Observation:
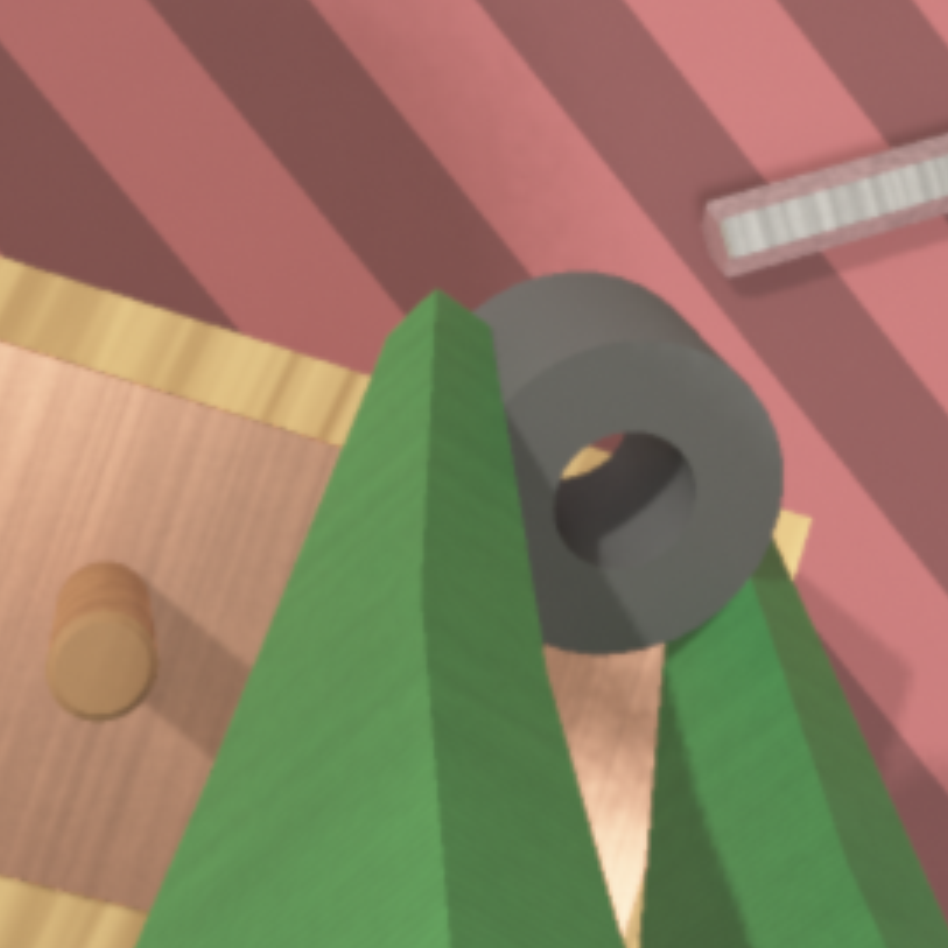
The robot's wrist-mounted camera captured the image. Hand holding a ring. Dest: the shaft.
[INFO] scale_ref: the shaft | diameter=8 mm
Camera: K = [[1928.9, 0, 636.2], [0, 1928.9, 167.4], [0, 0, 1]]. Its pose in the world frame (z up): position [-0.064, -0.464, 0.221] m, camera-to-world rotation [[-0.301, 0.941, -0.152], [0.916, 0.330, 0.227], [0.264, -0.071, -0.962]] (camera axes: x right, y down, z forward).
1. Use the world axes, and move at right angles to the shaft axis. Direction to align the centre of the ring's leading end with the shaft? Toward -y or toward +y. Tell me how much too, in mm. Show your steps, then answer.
Move to the right ≈ -30.0 mm, along [-0.31, 0.95, 0.00]
Move toward the bottom of the picture ≈ 19.1 mm, along [0.95, 0.31, 0.00]
y: -30.0 × 0.95 + 19.1 × 0.31 = -22.6 mm
Final answer: -y, 22.6 mm
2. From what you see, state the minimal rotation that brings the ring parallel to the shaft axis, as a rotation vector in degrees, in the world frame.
[8, -17, 0]
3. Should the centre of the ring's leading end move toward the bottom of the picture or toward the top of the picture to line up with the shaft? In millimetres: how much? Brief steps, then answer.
Leading end at x=566, y=415, shaft at x=102, y=668
Gap along the axis ≈ 20.8 mm
Pushed straight on, it lands at x=505, y=401
Its miss has a component of 254.6 px toward the top of the picture
Scale that way ≈ 13.34 px/mm
Offset = 254.6 / 13.34 = 19.1 mm
Final answer: Down, 19.1 mm
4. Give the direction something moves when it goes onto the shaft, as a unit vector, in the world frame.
[0.00, 0.00, -1.00]
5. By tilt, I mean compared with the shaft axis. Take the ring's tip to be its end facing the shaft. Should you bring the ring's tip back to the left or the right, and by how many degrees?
The right, 2°
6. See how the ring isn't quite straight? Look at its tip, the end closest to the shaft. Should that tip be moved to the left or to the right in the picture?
Right
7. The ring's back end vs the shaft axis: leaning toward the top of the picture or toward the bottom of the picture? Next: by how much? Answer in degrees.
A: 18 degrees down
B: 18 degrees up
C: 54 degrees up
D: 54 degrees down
A
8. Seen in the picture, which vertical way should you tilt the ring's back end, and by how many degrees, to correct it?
Up, 18°
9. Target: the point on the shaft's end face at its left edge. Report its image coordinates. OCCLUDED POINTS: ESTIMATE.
x=55, y=670
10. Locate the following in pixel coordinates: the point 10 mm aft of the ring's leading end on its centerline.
x=606, y=472
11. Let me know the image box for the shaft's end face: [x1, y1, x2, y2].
[55, 622, 149, 714]
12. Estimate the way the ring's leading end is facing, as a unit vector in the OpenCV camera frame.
[-0.28, -0.24, 0.93]
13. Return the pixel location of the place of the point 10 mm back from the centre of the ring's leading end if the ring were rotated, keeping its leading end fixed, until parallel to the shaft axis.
x=602, y=423
